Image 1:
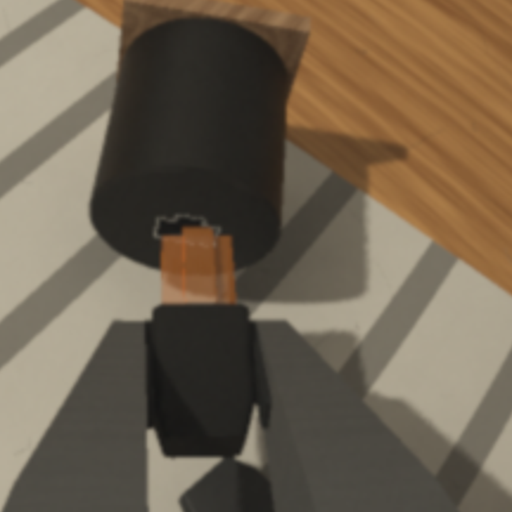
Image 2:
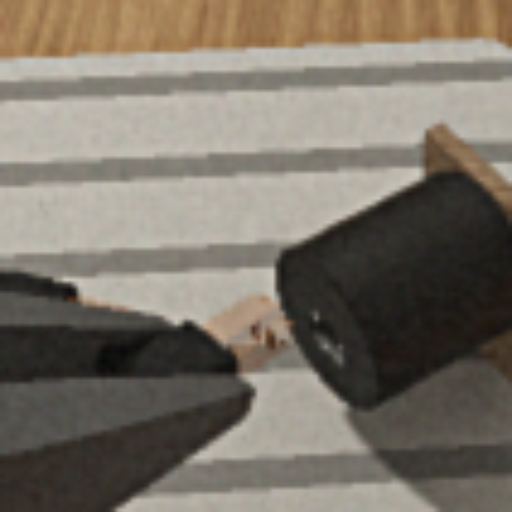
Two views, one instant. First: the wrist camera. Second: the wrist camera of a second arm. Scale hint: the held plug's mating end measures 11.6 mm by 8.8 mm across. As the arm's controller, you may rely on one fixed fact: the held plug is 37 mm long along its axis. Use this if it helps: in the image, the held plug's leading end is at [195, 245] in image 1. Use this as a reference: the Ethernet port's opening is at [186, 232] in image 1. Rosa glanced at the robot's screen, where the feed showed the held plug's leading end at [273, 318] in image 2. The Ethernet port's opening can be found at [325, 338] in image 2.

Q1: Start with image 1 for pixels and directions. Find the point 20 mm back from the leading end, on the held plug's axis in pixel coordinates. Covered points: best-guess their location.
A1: [200, 347]
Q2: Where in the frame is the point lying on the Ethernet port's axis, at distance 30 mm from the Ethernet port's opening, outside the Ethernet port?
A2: [166, 369]
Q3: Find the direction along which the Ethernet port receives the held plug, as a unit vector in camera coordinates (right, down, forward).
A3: [0.16, -0.76, 0.63]
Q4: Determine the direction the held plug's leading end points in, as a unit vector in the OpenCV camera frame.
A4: [0.01, -0.73, 0.68]
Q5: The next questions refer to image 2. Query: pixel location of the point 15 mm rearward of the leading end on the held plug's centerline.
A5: [214, 356]
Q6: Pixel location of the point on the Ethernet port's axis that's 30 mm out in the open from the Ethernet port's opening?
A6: [204, 405]
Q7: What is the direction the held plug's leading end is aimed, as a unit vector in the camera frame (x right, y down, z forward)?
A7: [0.71, -0.49, 0.51]
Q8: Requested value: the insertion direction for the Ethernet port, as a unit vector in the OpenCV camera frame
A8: [0.80, -0.45, 0.39]
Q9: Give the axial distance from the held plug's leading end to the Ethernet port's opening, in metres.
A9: 0.0131
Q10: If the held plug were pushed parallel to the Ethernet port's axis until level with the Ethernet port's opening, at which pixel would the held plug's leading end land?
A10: [327, 289]
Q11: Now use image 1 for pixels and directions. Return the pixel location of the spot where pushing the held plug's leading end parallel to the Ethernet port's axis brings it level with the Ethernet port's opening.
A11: [203, 185]
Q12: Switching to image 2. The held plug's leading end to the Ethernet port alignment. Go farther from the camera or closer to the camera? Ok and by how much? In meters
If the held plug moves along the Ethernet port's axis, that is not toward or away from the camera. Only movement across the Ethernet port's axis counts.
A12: 0.0141 m farther
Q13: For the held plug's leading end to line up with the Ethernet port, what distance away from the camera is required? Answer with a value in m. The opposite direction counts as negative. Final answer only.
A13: 0.0141
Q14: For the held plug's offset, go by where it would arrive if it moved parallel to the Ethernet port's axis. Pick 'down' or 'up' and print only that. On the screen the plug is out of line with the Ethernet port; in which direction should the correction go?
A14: down
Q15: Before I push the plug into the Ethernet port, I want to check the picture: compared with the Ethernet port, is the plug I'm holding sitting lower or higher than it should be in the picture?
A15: higher
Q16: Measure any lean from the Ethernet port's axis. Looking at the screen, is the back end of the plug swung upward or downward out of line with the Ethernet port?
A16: downward
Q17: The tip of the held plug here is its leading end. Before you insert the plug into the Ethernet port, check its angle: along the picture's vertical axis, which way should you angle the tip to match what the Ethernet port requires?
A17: Down
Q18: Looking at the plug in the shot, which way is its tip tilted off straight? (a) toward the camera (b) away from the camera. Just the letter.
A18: b
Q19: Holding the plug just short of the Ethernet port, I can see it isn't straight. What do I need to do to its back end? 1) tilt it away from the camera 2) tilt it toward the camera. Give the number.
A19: 1
